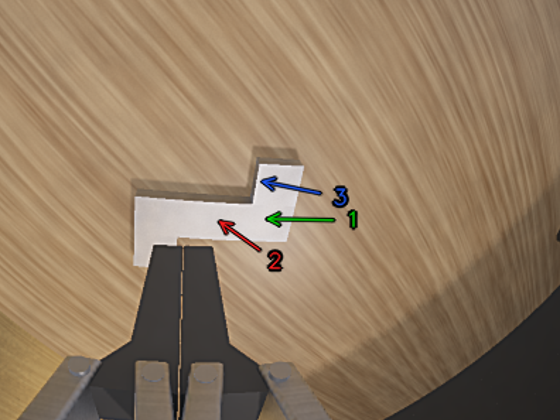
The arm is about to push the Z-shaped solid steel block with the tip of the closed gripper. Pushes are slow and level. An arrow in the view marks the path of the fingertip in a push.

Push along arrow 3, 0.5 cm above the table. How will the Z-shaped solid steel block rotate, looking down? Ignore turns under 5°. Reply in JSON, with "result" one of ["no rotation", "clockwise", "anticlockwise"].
{"result": "anticlockwise"}
